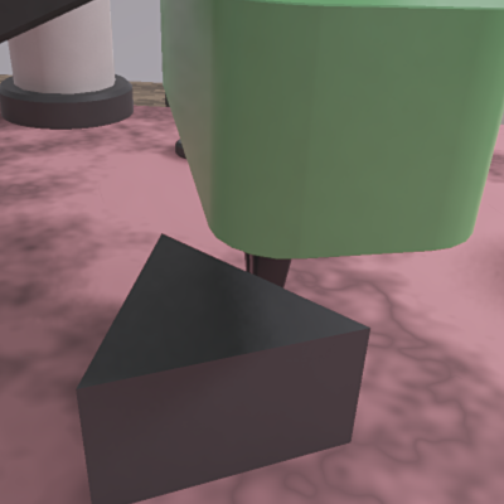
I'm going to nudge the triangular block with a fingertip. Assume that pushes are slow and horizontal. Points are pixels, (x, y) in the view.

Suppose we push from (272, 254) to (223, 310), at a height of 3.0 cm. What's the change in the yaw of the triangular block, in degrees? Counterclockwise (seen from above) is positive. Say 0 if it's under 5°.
0
